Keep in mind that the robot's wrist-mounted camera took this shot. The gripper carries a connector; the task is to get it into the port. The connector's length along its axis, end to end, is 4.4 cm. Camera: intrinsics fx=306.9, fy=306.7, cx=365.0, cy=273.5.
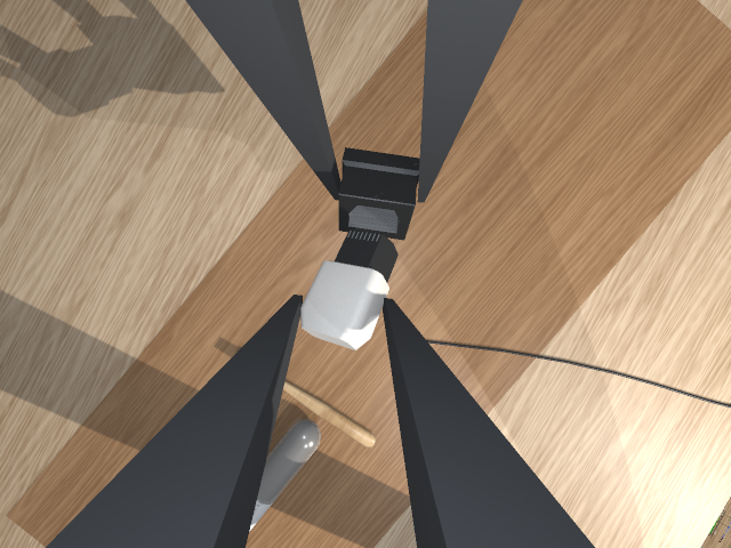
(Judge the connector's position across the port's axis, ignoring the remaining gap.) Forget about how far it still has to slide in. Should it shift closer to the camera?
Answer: Yes
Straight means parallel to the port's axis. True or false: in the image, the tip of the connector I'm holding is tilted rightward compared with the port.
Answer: True
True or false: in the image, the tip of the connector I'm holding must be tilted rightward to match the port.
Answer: False
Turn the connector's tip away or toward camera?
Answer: away
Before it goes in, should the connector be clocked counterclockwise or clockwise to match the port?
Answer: clockwise
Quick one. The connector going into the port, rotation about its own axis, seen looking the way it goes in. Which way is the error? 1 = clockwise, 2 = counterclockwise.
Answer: 2
